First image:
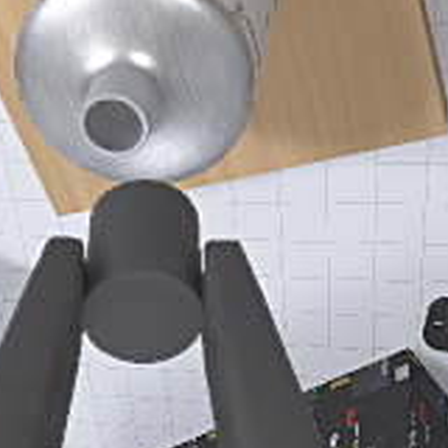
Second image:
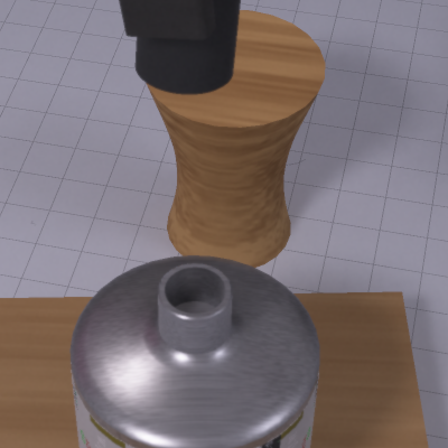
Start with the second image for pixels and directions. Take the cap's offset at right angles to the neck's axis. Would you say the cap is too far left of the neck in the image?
Yes

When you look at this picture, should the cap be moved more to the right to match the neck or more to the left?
right

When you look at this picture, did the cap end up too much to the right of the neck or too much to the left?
left

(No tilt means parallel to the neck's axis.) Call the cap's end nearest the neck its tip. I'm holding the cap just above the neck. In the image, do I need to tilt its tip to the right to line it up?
Yes

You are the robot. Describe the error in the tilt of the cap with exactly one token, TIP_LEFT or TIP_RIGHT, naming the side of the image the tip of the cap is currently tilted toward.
TIP_LEFT

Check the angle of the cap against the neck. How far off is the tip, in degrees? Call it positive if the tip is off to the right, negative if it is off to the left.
-4°

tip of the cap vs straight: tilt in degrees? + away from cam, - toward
-10°

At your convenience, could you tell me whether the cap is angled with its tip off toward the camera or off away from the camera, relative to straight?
Toward

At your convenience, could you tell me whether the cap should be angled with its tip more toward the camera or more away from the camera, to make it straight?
Away

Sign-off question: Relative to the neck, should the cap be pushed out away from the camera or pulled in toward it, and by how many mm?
In toward the camera, 17.5 mm

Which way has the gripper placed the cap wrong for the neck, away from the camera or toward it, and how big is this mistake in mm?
Away from the camera, 17.5 mm.

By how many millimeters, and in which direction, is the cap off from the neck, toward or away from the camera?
17.5 mm away from the camera
